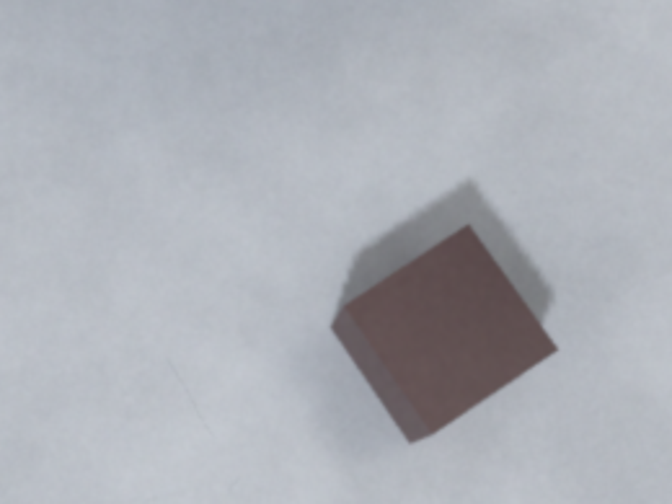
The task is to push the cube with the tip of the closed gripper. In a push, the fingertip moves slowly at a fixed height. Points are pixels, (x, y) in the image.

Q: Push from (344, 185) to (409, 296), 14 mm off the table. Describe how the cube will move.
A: It slides along with almost no turn.
